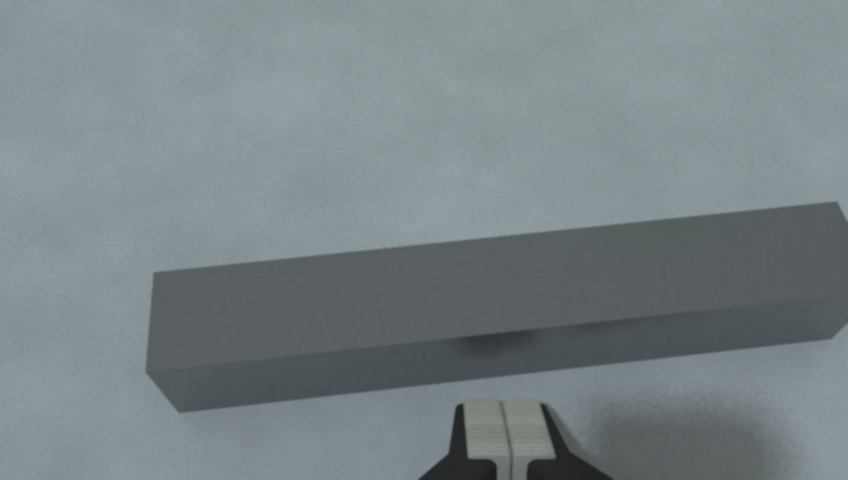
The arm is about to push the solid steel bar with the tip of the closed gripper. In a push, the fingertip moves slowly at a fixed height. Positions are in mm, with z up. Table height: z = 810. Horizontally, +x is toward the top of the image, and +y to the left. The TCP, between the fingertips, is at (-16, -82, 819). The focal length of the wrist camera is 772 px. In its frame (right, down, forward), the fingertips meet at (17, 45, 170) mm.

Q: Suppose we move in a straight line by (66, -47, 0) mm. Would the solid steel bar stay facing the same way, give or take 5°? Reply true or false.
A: false
